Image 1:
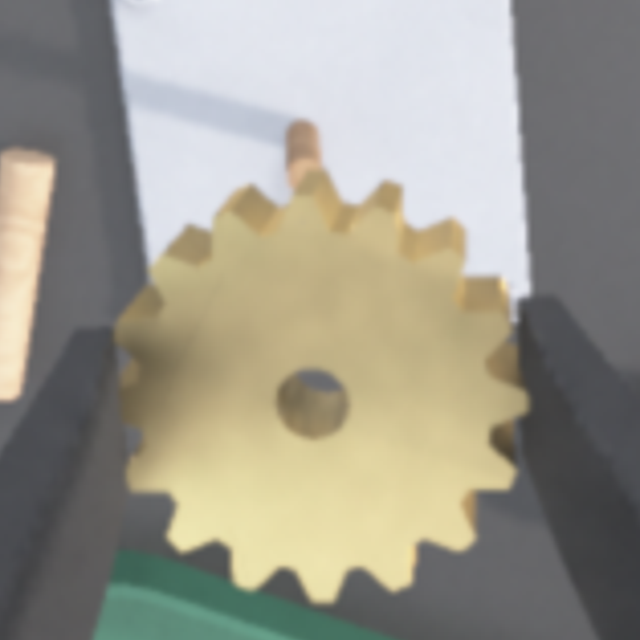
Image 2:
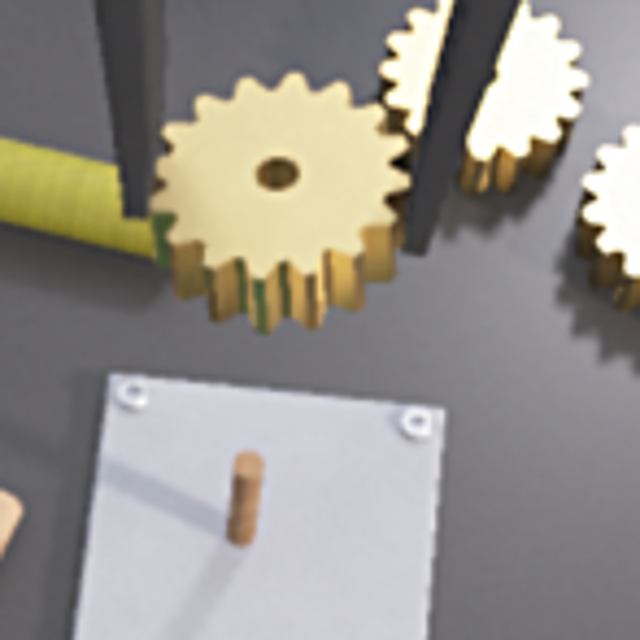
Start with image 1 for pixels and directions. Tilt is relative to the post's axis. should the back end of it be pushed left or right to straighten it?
right
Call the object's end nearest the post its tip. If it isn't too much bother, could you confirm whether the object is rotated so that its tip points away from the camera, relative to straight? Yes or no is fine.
Yes
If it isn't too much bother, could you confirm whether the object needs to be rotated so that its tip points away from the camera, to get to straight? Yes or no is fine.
No
